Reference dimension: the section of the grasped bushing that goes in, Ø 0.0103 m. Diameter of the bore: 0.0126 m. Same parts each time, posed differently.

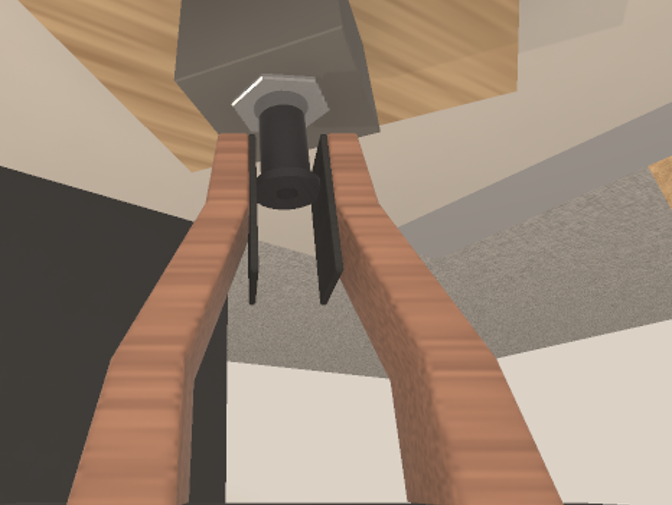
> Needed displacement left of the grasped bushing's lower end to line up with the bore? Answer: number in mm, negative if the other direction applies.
0.0
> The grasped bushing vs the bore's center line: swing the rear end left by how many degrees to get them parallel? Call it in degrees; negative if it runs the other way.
0
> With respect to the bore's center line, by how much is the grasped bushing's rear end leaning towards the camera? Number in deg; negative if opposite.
0
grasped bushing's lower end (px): (281,119)
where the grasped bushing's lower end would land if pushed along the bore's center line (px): (280,106)

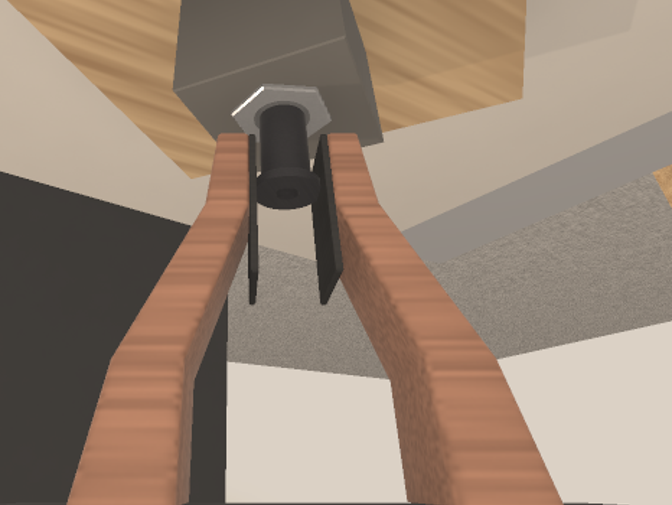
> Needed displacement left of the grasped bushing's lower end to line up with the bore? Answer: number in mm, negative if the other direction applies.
0.1
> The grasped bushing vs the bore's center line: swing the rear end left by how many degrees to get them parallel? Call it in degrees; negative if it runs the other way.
0
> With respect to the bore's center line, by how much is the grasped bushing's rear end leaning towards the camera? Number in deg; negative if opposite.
0
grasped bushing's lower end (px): (282,119)
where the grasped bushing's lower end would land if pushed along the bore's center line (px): (282,118)

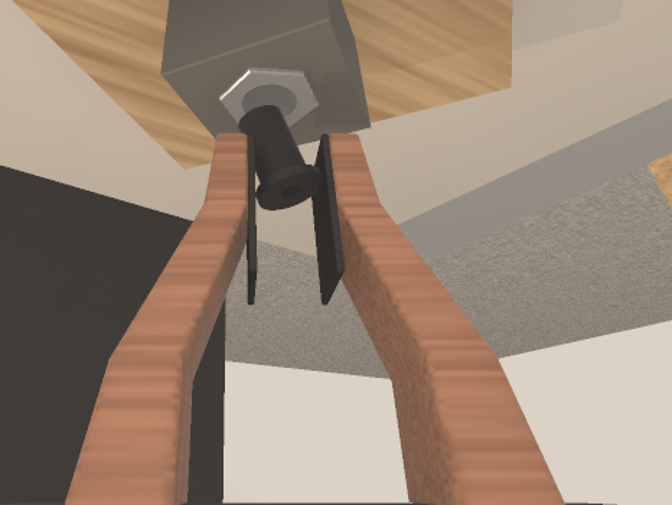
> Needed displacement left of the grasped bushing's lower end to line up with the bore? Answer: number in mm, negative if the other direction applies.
-2.3
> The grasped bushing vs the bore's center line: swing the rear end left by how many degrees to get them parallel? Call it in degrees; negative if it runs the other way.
18
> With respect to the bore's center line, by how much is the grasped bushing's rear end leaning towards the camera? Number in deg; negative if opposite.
-2
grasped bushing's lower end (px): (259,120)
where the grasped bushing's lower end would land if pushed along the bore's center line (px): (259,105)

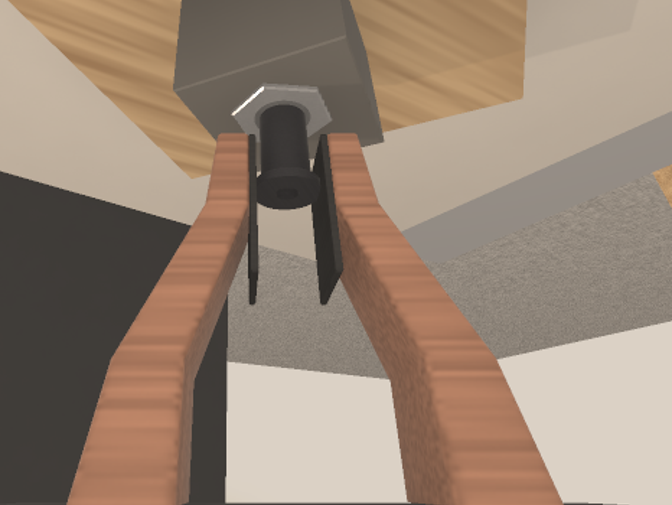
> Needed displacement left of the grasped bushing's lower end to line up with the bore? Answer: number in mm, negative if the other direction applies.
0.0
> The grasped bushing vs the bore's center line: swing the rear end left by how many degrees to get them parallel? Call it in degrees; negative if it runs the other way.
0
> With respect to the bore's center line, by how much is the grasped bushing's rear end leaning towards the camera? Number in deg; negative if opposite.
0
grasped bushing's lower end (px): (282,119)
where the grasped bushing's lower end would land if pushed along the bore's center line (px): (282,118)

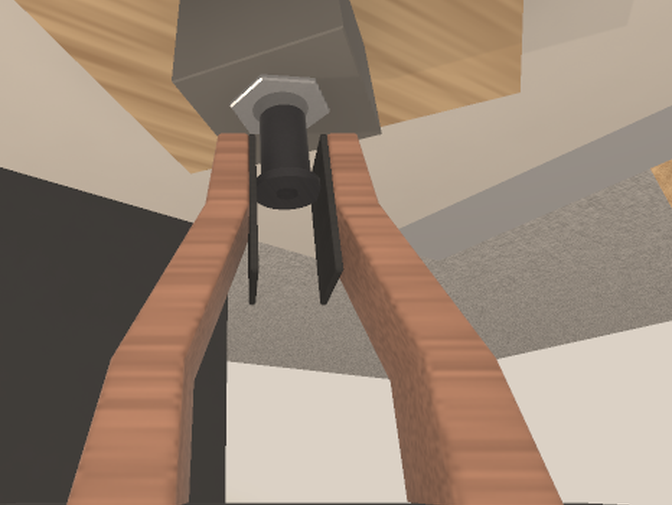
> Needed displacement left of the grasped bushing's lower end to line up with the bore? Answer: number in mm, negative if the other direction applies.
0.3
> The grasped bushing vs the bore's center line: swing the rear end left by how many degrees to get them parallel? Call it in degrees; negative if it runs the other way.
0
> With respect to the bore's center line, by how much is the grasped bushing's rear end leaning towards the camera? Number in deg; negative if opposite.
0
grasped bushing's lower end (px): (282,119)
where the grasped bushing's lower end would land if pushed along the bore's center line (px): (281,111)

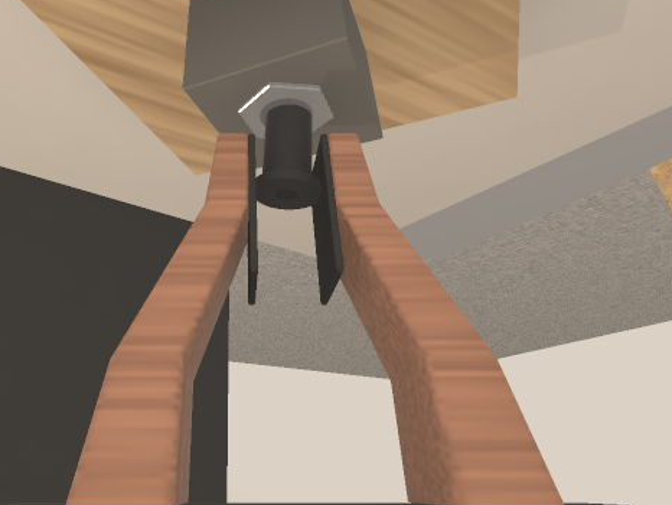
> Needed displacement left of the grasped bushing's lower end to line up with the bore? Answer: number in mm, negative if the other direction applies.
0.6
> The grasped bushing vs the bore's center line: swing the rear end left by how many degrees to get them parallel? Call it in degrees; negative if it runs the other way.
-5
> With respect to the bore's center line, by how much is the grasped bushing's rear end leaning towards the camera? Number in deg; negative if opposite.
-2
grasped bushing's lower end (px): (288,118)
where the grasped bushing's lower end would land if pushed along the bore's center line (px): (287,103)

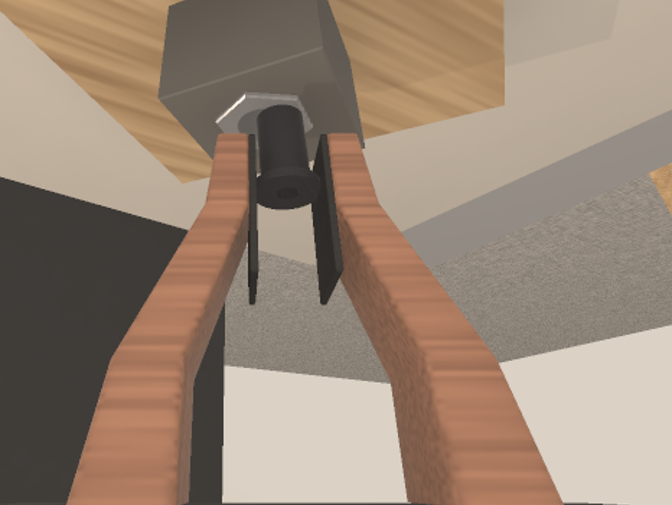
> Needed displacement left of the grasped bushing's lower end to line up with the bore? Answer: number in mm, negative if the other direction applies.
3.5
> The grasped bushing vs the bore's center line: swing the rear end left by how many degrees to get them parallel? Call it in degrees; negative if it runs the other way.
2
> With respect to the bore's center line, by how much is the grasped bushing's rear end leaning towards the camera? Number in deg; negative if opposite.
0
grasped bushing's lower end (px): (279,119)
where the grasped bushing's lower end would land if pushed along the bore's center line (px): (279,116)

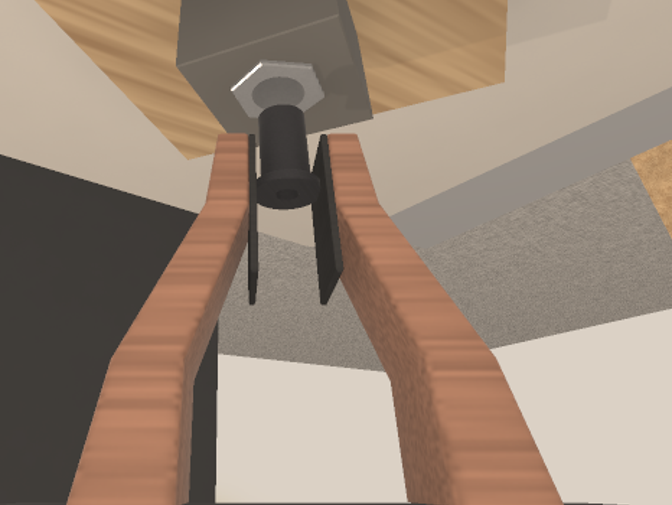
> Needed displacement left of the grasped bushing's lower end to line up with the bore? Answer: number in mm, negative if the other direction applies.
0.3
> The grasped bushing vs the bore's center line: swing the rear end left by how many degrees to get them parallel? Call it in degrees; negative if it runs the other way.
0
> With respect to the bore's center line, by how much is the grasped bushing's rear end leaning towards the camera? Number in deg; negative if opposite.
-1
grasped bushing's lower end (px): (281,118)
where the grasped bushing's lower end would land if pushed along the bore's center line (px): (279,87)
